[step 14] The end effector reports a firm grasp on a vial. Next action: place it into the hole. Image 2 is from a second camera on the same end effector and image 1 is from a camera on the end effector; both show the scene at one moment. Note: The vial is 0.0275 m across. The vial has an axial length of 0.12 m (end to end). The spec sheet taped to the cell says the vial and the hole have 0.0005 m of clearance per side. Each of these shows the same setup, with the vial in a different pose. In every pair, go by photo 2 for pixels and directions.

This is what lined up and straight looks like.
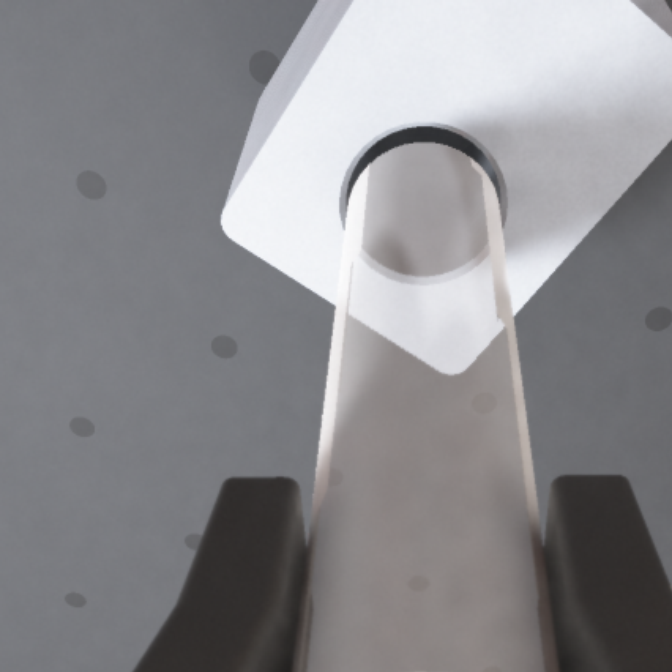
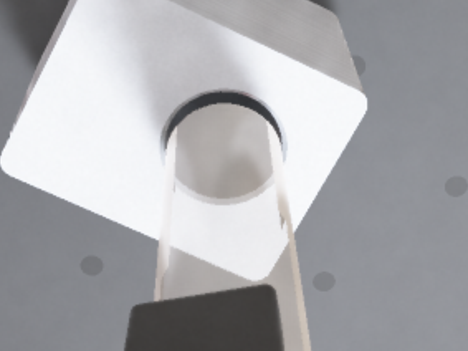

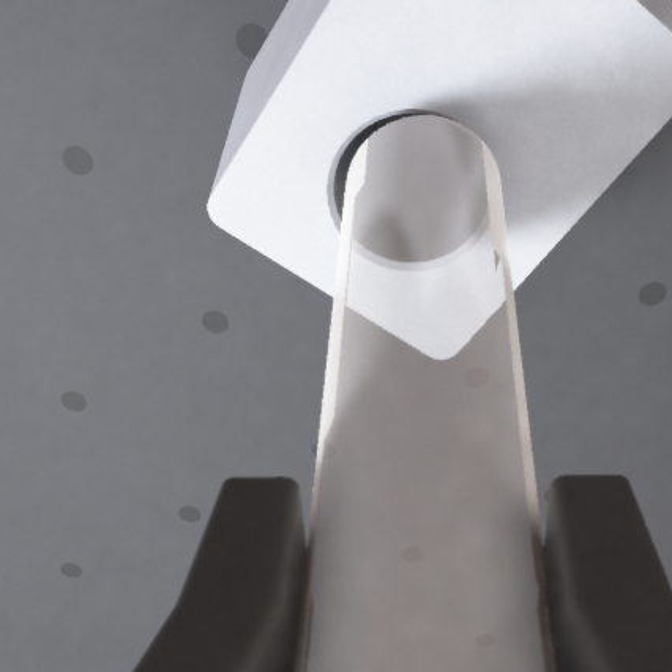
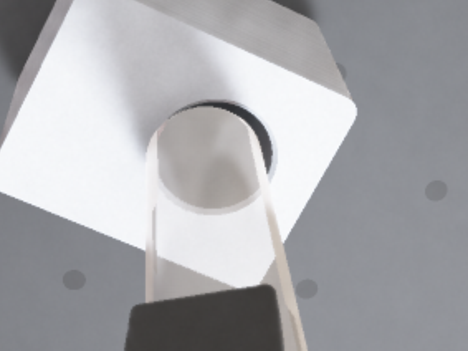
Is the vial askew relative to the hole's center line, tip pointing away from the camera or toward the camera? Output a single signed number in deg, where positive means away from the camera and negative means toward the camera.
0
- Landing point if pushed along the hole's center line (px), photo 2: (203, 152)
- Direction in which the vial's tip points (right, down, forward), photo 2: [-0.08, -0.30, 0.95]

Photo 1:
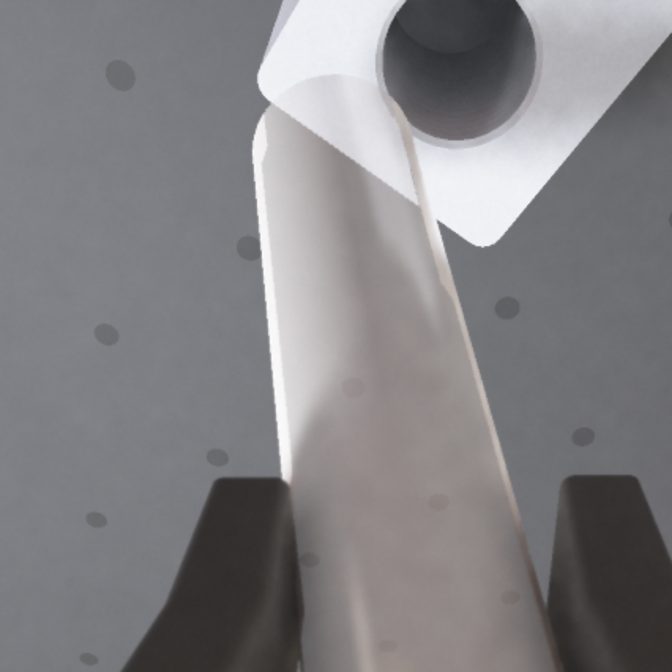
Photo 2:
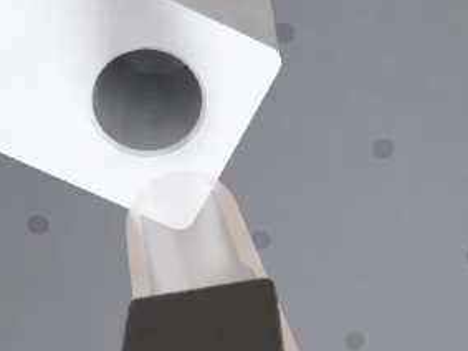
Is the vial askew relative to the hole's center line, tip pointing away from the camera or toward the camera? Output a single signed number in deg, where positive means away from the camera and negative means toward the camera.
10
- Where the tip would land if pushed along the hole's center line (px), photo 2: (185, 175)
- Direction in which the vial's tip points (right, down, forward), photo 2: [-0.14, -0.14, 0.98]

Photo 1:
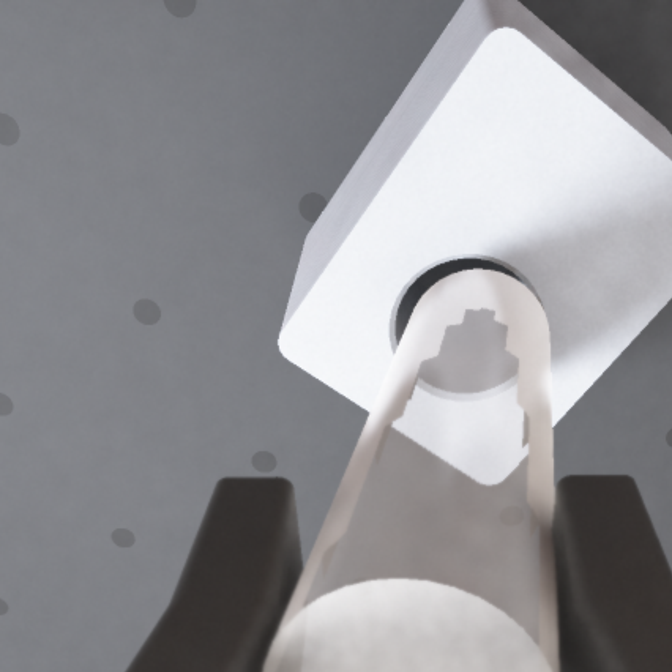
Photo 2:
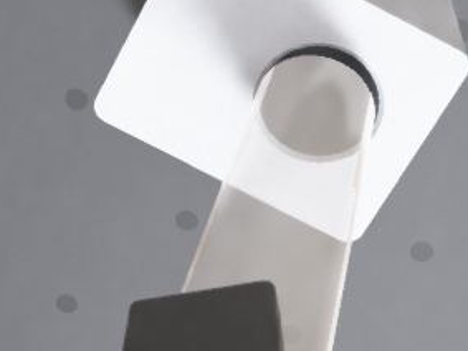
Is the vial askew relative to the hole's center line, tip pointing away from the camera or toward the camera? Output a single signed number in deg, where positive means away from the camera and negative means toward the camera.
-7
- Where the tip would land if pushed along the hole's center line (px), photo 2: (316, 96)
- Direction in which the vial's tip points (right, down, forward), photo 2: [0.21, -0.43, 0.88]

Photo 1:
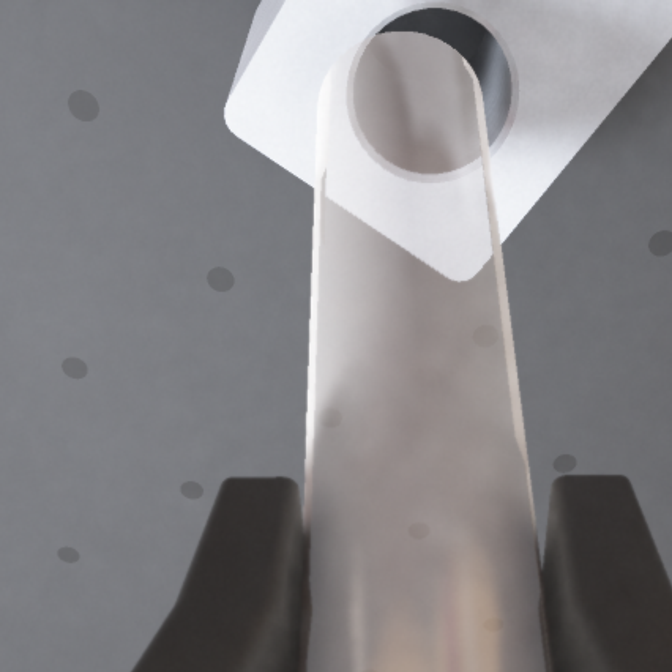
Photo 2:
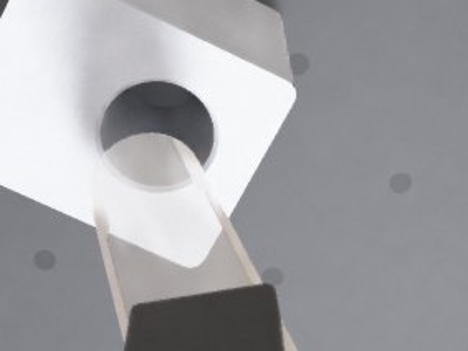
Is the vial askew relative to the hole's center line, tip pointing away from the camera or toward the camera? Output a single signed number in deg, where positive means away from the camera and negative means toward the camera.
5
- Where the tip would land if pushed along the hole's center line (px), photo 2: (149, 159)
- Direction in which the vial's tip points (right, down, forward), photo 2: [-0.23, -0.23, 0.94]

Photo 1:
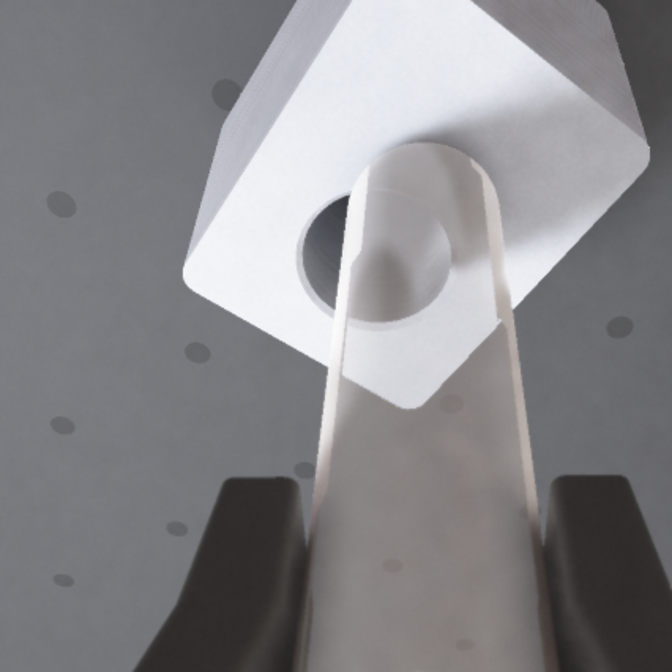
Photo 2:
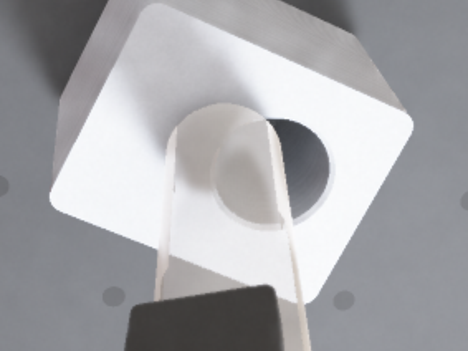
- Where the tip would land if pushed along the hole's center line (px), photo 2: (222, 150)
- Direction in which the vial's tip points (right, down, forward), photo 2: [-0.03, -0.31, 0.95]
